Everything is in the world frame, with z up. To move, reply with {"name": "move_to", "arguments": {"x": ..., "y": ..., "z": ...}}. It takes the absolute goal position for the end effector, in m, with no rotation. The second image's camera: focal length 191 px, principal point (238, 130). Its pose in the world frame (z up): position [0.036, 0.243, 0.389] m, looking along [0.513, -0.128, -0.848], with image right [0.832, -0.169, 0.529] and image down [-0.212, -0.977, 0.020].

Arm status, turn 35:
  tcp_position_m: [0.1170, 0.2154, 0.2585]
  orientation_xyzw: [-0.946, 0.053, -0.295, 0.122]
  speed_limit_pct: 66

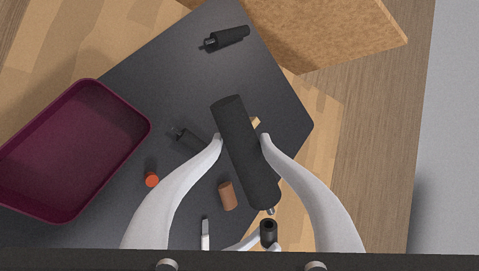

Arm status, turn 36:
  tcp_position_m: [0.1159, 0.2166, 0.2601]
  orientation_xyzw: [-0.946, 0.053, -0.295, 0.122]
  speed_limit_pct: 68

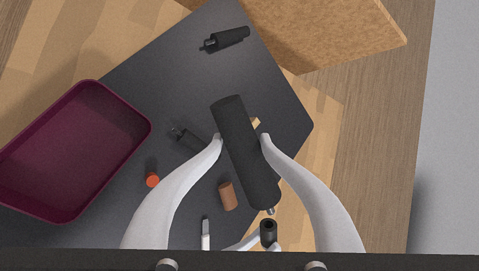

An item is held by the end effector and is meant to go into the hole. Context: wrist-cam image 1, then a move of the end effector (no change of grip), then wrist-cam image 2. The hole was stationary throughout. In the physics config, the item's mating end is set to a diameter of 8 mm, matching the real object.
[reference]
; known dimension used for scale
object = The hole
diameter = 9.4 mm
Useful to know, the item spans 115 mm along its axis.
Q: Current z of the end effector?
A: 0.2601 m
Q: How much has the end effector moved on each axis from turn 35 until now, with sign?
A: [-0.0011, 0.0012, 0.0016]
